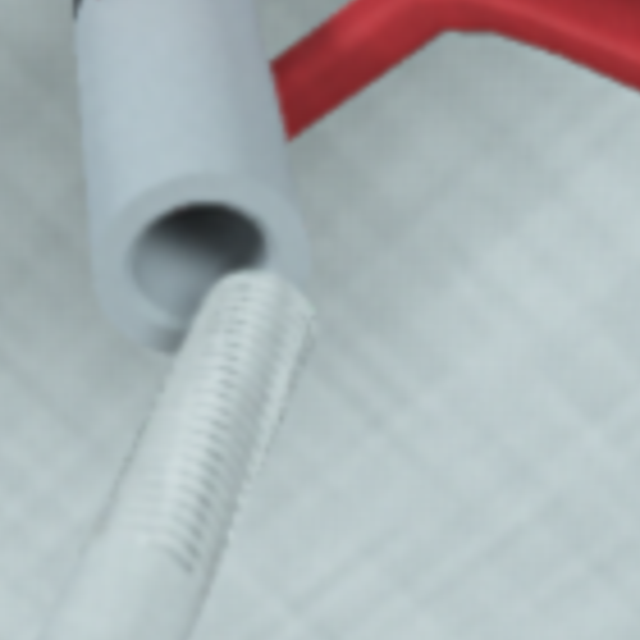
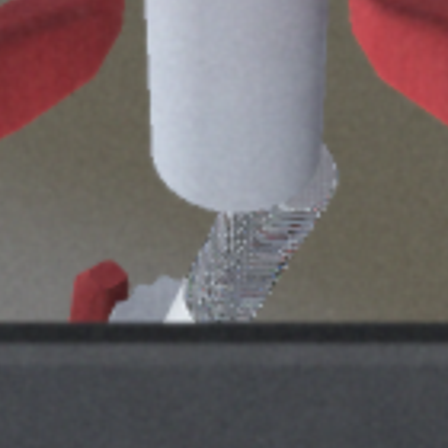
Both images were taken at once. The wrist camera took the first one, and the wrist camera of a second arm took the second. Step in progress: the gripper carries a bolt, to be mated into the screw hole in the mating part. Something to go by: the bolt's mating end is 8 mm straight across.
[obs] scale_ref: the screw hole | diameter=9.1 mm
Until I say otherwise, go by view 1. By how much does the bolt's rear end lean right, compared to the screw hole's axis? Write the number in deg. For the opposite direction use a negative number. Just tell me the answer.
-21
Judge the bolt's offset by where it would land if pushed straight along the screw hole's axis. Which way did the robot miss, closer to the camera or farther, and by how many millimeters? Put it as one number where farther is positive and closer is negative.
+3.8 mm
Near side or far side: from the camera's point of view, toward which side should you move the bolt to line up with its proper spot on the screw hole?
Near side
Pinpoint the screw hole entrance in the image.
(201, 268)
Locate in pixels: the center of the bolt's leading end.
(260, 318)
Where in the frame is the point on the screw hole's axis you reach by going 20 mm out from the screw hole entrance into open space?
(230, 460)
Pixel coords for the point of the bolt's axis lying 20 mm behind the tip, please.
(175, 504)
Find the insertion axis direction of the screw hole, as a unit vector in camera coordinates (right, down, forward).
[0.01, -0.71, 0.71]
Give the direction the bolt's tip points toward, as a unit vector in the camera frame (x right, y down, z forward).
[0.36, -0.67, 0.65]
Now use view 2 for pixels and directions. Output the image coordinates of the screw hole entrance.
(236, 145)
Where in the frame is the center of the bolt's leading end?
(295, 166)
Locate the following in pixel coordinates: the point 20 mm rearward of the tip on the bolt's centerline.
(239, 262)
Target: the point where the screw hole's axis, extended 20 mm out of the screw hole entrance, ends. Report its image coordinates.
(236, 299)
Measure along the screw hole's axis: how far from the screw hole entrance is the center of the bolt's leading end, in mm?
1.6 mm
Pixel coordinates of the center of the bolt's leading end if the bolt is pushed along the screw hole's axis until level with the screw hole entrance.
(295, 153)
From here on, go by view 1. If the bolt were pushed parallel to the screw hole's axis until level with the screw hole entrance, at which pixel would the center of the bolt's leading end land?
(258, 304)
